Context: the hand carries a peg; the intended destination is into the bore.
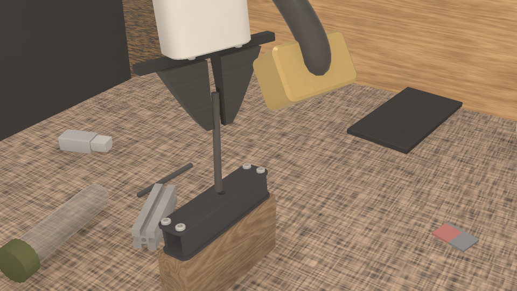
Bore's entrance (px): [221, 192]
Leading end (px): [218, 192]
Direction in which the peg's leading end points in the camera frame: [0.01, 0.94, 0.34]
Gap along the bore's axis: 9.3 mm
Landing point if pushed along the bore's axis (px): [220, 203]

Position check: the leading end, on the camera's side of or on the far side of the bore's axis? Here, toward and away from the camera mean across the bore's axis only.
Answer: Camera's side

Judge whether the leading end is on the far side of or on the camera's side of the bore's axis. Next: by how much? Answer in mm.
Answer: Camera's side, 14.4 mm

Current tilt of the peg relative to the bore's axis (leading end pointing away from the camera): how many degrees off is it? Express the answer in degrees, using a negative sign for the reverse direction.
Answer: -6

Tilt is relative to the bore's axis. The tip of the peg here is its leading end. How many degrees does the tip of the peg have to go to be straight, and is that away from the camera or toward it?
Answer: 6°, away from the camera
